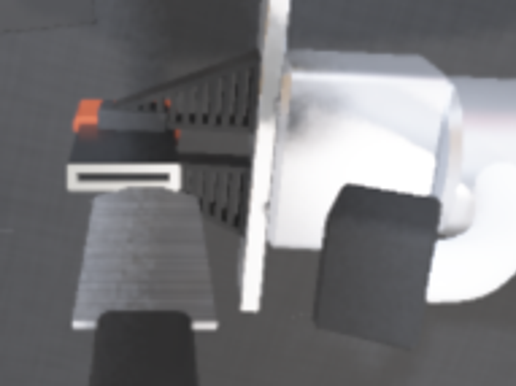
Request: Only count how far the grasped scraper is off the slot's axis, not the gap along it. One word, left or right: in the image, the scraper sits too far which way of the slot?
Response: right
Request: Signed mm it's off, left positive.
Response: -6.3 mm
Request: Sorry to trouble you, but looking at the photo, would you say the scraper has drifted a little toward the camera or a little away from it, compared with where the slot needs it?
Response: toward
